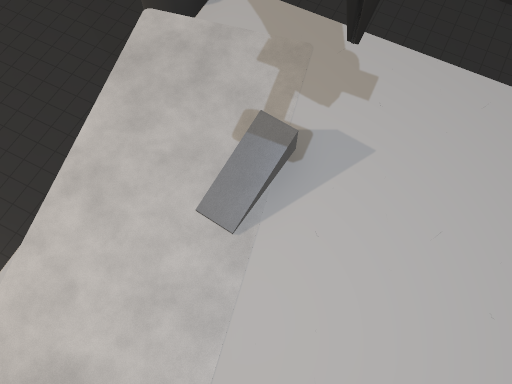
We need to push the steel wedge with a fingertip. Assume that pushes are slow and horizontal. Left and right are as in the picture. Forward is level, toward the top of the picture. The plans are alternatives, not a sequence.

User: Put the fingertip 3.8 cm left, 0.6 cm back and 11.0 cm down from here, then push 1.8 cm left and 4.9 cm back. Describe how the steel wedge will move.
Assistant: It slides, and turns clockwise by about 20° (seen from above).

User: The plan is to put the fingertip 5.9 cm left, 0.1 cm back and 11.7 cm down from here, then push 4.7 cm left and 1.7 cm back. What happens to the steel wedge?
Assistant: It slides, and turns counterclockwise by about 35° (seen from above).

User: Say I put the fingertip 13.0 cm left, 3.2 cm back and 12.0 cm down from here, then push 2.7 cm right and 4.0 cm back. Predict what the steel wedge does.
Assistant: It slides, and turns counterclockwise by about 25° (seen from above).

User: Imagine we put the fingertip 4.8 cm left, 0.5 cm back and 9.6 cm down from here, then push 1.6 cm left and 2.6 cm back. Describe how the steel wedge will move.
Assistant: It slides along with almost no turn.

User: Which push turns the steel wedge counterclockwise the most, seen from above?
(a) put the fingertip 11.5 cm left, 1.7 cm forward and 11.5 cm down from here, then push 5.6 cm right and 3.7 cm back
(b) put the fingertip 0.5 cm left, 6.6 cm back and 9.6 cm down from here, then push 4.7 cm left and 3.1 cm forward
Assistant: (b)

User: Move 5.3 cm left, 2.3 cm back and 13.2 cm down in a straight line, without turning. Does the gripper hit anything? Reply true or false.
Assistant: true

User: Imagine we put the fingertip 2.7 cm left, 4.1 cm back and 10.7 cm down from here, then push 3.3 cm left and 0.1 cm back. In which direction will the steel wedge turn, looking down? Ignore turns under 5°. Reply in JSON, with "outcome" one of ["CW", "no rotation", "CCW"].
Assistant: {"outcome": "CCW"}

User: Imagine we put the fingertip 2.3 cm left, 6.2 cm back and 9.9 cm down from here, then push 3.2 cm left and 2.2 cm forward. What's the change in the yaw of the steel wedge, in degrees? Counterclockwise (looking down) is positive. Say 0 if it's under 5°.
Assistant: 10

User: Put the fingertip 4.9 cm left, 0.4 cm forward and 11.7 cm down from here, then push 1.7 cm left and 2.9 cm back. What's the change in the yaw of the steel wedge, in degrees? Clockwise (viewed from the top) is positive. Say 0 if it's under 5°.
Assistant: 0

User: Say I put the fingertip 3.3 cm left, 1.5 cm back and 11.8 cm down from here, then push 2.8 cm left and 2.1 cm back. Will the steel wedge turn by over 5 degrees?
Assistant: No.

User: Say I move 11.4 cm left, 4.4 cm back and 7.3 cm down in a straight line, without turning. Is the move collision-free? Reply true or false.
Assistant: true

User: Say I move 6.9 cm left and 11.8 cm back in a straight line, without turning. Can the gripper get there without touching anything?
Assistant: Yes.
